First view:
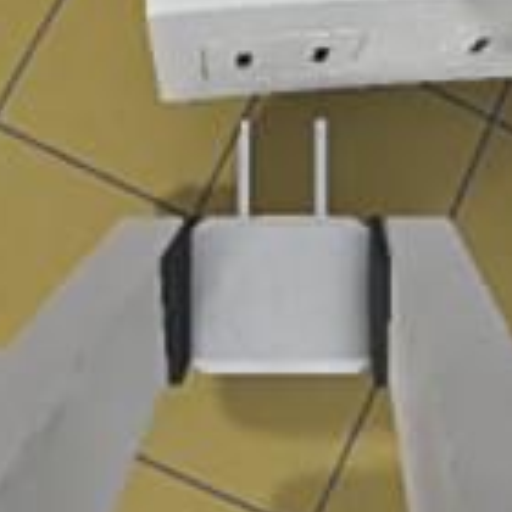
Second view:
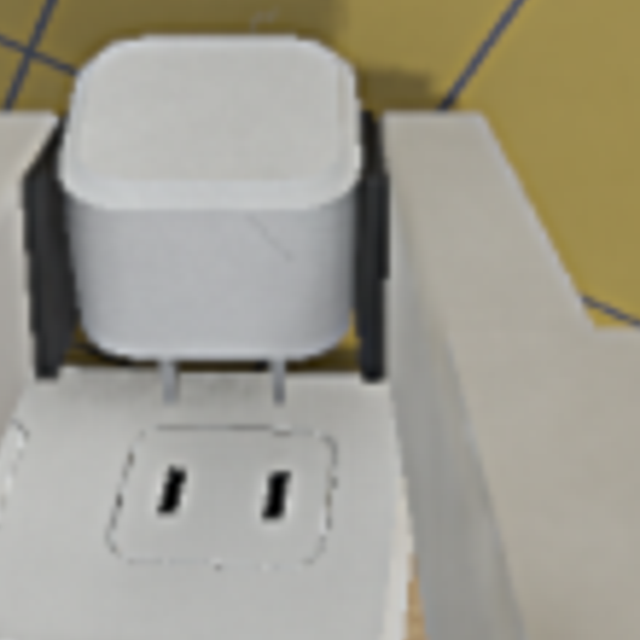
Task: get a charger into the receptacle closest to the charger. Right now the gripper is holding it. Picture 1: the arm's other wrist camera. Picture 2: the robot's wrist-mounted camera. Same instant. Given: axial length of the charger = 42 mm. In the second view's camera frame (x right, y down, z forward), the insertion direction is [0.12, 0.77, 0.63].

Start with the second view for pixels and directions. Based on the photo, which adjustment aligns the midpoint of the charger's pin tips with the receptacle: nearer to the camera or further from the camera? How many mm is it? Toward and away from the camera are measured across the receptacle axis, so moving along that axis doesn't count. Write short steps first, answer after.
The second view: leading end at (225, 386), receptacle at (223, 493)
The first view: leading end at (283, 123), receptacle at (282, 57)
Let g be the gap along the axis, d the offset away from the second view's camera, and s the offset to the right in the second view
s ≈ 3.2 mm
In the second view it looks 12.3 mm out along the axis: 0.62 g + 0.78 d - 0.01 s = 12.3
In the first view it looks 11.3 mm out along the axis: 0.95 g + 0.31 d + 0.07 s = 11.3
Solving: g = 8.8 mm, d = 8.8 mm
Final answer: Nearer, 8.8 mm
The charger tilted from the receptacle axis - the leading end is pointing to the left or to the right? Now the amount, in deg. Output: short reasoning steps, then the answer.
Leading end at (225, 386)
30 mm back along its center line: (215, 196)
If it were straight, that would be at (181, 194)
The difference has a component of 32.7 px to the right
At about 9.63 px/mm, that's 32.7 / 9.63 = 3.4 mm
Its tail end leans asin(3.4 / 30) = 7° that way, so its leading end points to the left
Final answer: Left, 7°
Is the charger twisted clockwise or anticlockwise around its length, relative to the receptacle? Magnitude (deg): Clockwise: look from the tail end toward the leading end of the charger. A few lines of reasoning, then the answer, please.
Across its leading end, its midline runs from (165, 386) to (285, 386)
Matched to the receptacle, that would run from (166, 380) to (284, 392)
So it's rolled about 8° anticlockwise
Final answer: Anticlockwise, 8°
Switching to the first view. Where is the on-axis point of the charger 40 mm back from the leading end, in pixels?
(282, 359)
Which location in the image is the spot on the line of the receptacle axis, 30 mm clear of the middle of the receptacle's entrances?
(303, 238)
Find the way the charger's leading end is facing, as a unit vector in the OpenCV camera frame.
[0.00, -0.99, 0.11]
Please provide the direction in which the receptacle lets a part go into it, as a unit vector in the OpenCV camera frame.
[-0.12, -0.99, 0.09]
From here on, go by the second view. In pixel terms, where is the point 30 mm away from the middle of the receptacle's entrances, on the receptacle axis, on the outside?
(178, 318)
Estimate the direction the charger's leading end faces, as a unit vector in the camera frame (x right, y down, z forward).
[0.00, 0.76, 0.65]
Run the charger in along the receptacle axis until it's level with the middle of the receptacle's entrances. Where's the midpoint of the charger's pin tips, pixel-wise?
(236, 433)
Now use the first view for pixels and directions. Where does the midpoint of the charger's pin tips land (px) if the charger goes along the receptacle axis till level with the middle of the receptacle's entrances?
(278, 75)
